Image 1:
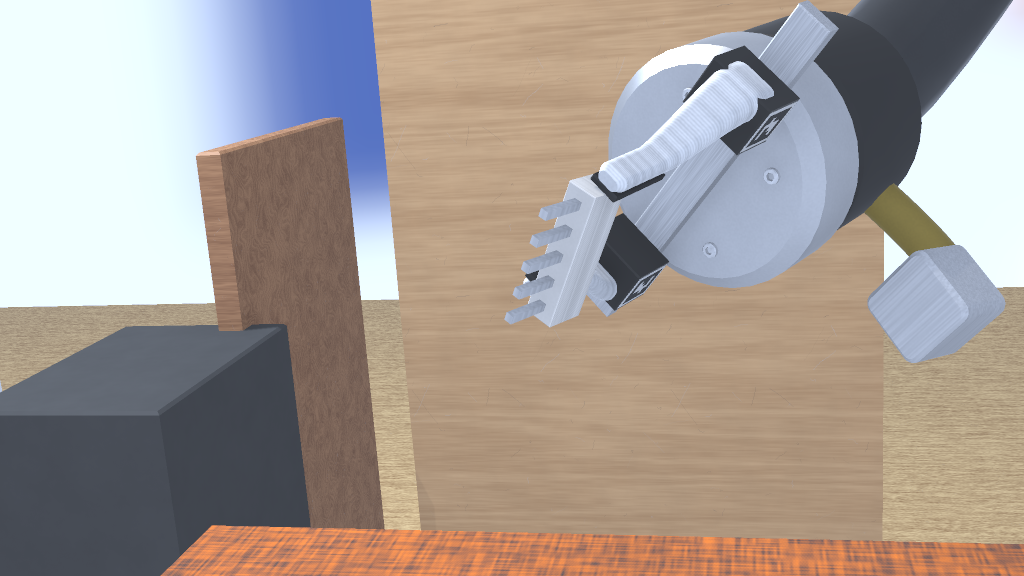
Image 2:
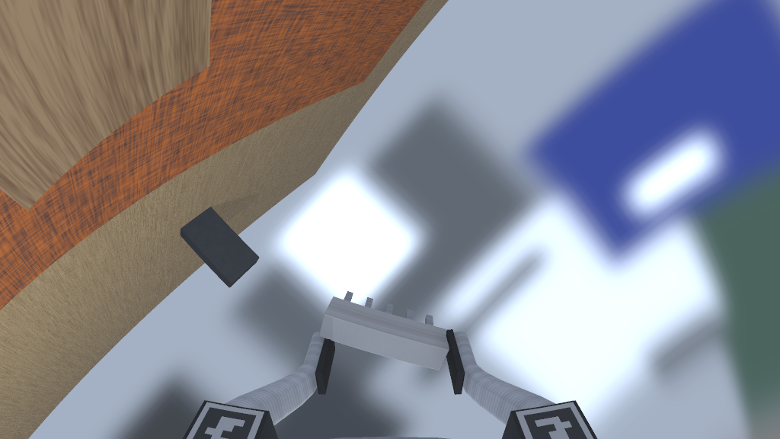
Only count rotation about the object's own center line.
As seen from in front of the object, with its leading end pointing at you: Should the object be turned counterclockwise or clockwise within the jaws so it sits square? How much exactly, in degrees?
16° clockwise
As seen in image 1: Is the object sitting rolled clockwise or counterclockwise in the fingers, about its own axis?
counterclockwise
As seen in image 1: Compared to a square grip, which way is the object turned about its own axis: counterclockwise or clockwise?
counterclockwise
